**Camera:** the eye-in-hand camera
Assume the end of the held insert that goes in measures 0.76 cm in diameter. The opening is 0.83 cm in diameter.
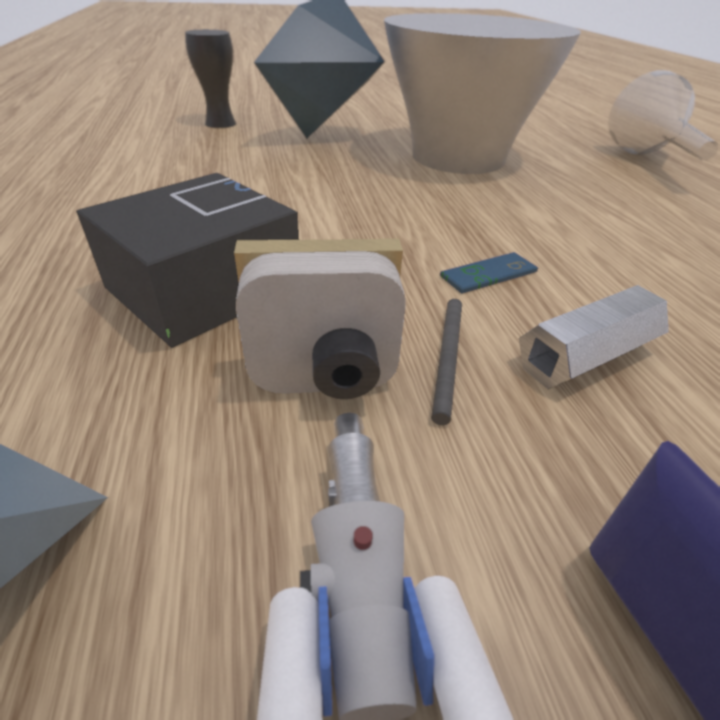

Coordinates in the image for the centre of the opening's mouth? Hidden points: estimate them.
(346, 376)

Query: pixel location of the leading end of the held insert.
(348, 421)

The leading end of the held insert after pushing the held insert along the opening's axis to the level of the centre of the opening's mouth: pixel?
(345, 394)

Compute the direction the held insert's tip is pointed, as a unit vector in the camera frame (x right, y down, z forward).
[-0.09, -0.65, 0.75]

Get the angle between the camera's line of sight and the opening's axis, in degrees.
43°

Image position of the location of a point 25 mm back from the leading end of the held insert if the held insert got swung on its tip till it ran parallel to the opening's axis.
(356, 504)

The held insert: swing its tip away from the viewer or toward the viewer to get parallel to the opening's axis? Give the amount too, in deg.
0°

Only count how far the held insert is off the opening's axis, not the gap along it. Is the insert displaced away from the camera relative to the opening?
Yes

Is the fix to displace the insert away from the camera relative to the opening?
No

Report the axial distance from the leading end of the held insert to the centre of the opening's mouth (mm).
10.3 mm

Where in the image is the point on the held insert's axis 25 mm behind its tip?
(356, 504)

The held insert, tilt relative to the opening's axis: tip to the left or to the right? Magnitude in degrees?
0°

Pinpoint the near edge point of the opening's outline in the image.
(345, 365)

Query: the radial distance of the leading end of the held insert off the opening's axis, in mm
6.9 mm
